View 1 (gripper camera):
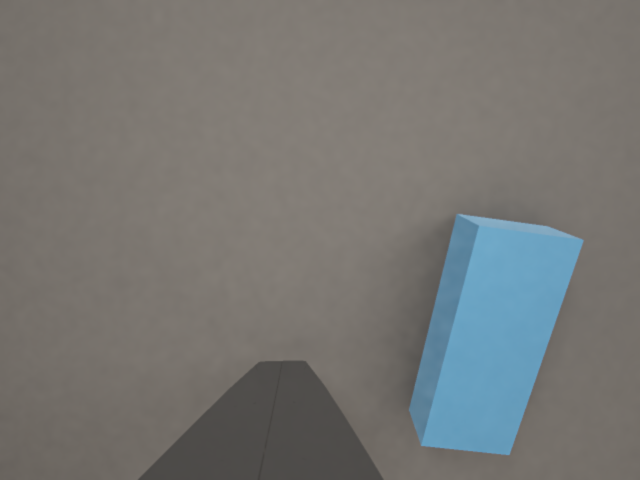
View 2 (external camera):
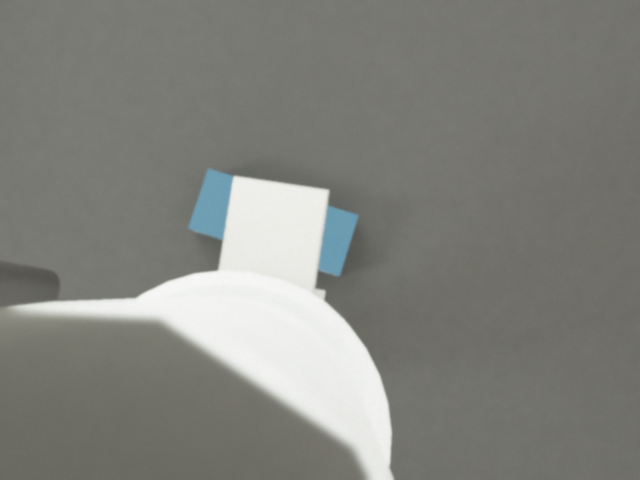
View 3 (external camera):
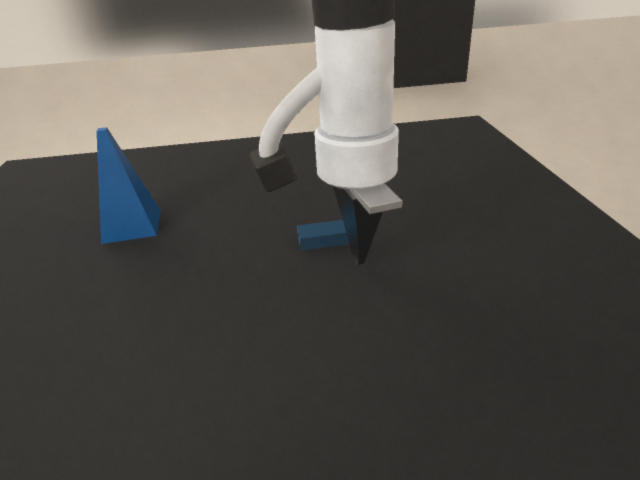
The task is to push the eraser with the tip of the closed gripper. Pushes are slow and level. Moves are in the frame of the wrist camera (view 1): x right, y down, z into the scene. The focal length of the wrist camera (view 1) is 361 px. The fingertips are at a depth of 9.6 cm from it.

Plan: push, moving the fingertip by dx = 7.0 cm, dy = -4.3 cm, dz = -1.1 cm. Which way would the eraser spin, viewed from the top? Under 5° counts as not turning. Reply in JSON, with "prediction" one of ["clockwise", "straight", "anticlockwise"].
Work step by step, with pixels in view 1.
The push goes from (283, 368) to (576, 200).
In view 1, it goes mostly right.
The center of mass is at (483, 337).
The push's line passes above the center of mass.
Pushing right, above the center of mass, turns it clockwise.
Answer: {"prediction": "clockwise"}
